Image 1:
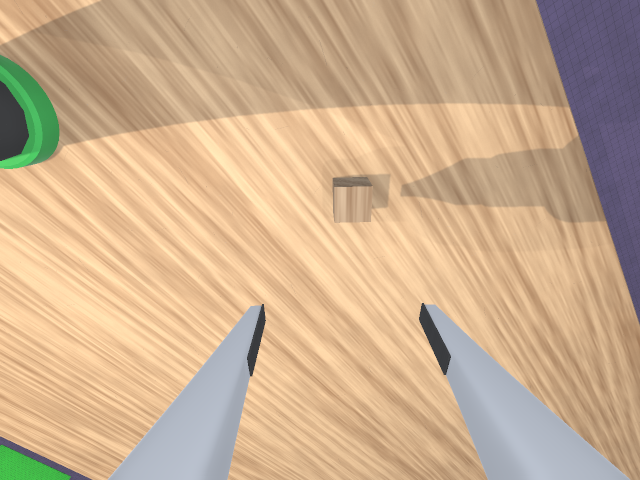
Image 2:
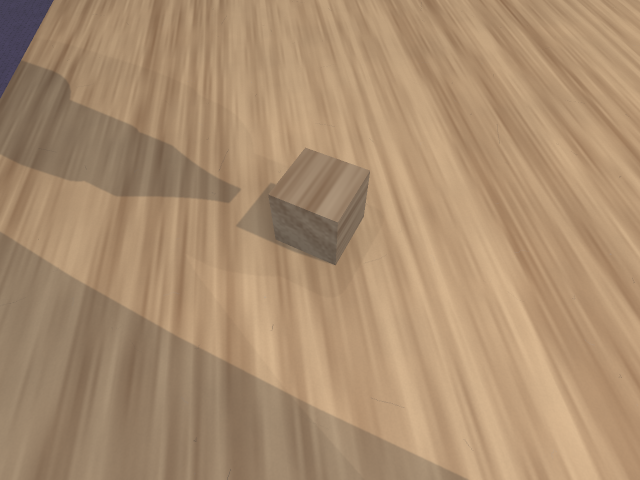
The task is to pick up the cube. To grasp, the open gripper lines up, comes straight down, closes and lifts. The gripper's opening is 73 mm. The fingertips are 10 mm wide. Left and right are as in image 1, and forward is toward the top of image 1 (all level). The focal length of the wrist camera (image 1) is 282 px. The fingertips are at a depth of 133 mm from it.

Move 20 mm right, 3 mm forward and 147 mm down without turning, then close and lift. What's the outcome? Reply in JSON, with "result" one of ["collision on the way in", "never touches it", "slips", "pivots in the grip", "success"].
{"result": "success"}

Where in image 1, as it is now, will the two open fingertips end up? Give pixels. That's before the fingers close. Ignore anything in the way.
(313, 204) and (391, 203)

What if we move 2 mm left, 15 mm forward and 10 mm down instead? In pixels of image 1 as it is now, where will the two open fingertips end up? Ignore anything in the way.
(262, 273) and (414, 272)

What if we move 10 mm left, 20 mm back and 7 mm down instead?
(252, 332) and (391, 331)
